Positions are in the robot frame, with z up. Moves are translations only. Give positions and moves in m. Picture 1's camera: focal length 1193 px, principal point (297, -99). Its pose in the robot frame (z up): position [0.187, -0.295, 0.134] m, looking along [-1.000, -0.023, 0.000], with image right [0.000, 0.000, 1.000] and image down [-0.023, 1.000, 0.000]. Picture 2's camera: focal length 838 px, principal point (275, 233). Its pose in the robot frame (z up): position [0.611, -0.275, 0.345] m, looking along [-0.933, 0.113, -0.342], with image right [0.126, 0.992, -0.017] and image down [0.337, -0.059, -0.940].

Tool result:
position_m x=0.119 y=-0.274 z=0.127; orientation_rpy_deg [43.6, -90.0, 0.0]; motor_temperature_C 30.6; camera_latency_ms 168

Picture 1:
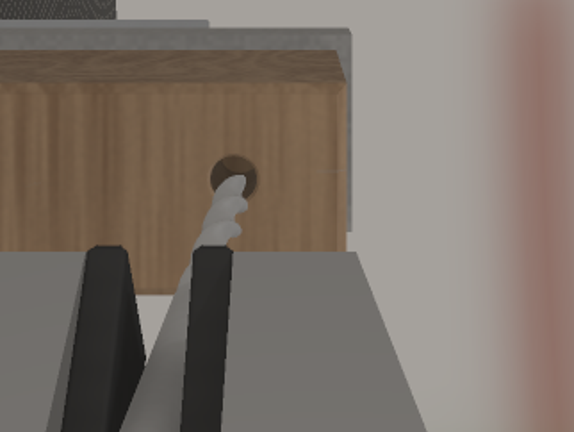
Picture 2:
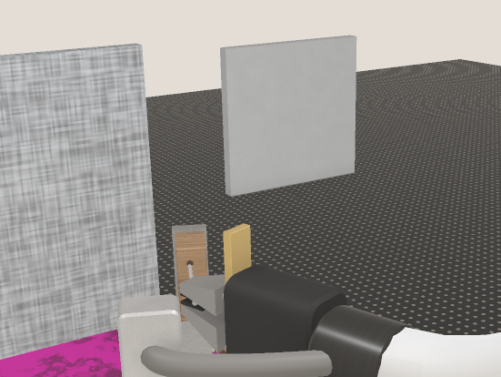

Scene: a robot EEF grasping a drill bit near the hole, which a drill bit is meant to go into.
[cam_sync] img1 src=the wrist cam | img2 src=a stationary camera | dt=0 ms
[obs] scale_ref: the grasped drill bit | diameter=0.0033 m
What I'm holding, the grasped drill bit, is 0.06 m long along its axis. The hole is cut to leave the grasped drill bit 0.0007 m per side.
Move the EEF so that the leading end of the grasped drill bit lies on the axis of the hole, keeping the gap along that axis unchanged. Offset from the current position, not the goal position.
x=0.000 y=0.000 z=0.000
